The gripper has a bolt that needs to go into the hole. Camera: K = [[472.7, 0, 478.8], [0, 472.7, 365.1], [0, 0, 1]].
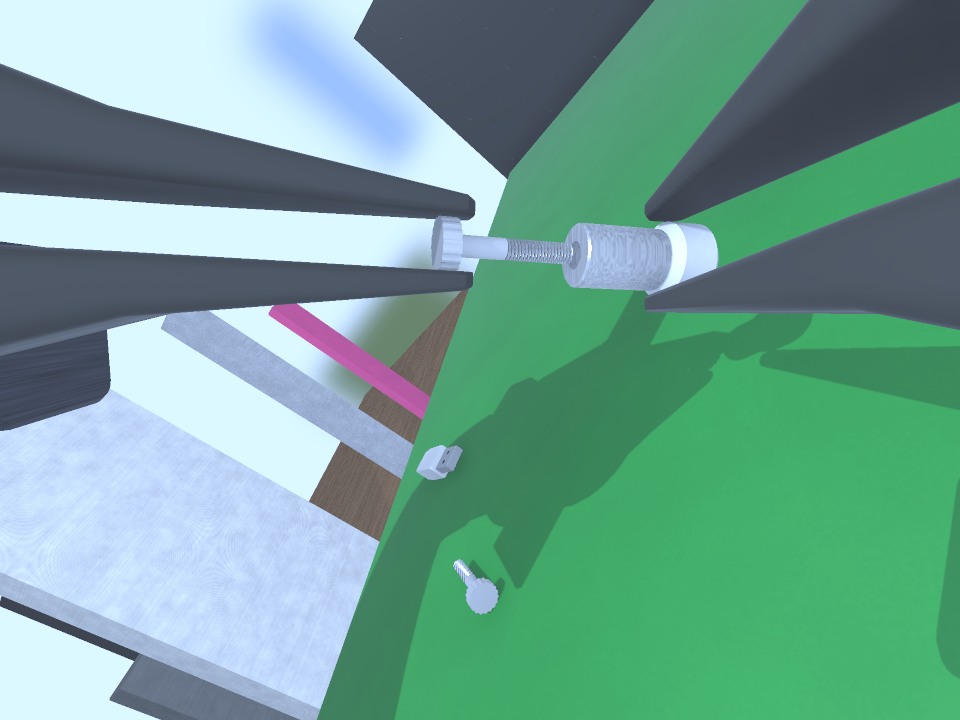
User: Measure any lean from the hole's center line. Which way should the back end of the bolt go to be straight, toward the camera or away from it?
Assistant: Away from the camera, by 4°.
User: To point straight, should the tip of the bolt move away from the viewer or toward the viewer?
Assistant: toward
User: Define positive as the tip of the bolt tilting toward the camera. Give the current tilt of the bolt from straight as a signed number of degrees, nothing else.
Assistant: -4
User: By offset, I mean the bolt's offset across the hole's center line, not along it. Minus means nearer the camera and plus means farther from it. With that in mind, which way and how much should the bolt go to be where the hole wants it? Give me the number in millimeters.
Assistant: -2 mm
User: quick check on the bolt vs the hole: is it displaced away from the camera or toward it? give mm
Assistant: away from the camera, 2 mm
